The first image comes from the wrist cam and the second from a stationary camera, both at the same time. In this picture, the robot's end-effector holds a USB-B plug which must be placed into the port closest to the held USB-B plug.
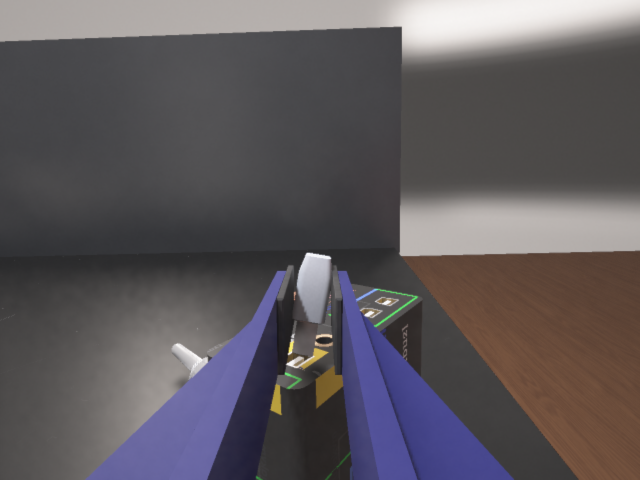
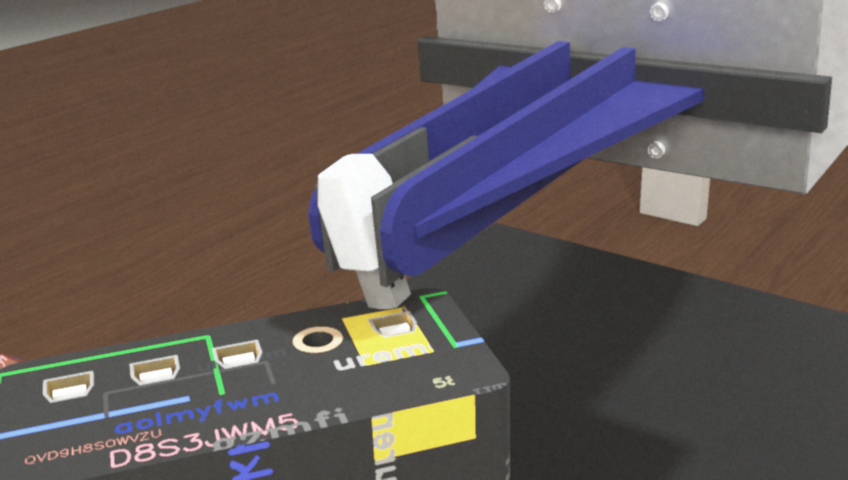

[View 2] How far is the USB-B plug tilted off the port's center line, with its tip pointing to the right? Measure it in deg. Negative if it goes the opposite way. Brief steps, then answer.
Tip at (391, 300)
30 mm back along its center line: (351, 181)
If it were straight, that would be at (384, 176)
The difference has a component of 33.9 px to the left
At about 4.69 px/mm, that's 33.9 / 4.69 = 7.2 mm
Its back end leans asin(7.2 / 30) = 14° that way, so its tip points to the right
Final answer: 14
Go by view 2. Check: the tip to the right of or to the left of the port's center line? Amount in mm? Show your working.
Tip at (391, 300), port at (394, 324)
Gap along the axis ≈ 4.1 mm
Pushed straight in, it lands at (392, 316)
Its miss has a component of 1.2 px to the left
Scale that way ≈ 4.44 px/mm
Offset = 1.2 / 4.44 = 0.3 mm
Final answer: 0.3 mm left
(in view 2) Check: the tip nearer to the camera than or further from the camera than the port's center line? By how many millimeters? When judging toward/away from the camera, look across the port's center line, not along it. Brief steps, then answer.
View 2: tip at (391, 300), port at (394, 324)
View 1: tip at (302, 351), port at (295, 358)
Let g be the gap along the axis, d the offset away from view 2's camera, and s the offset to the right in view 2
s ≈ -0.3 mm
In view 2 it looks 5.6 mm out along the axis: 0.87 g + 0.5 d = 5.6
In view 1 it looks 2.2 mm out along the axis: 0.89 g - 0.39 d - 0.26 s = 2.2
Solving: g = 4.1 mm, d = 4.0 mm
Final answer: 4.0 mm further
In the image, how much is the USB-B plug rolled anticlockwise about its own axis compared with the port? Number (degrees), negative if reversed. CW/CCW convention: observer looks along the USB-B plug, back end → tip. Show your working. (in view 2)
Across its tip, its midline runs from (381, 309) to (401, 290)
Matched to the port, that would run from (375, 306) to (407, 293)
So it's rolled about 37° anticlockwise
Final answer: 37
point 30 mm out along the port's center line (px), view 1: (292, 277)
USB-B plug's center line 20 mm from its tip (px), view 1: (311, 295)
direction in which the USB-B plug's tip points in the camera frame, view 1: [-0.16, 0.99, 0.04]
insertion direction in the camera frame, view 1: [0.03, 0.98, 0.19]
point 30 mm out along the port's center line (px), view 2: (387, 201)
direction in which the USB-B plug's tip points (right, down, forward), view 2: [0.28, 0.87, 0.41]
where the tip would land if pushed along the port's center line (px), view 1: (302, 362)
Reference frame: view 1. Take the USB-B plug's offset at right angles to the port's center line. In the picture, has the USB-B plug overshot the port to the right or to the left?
It has overshot to the right.
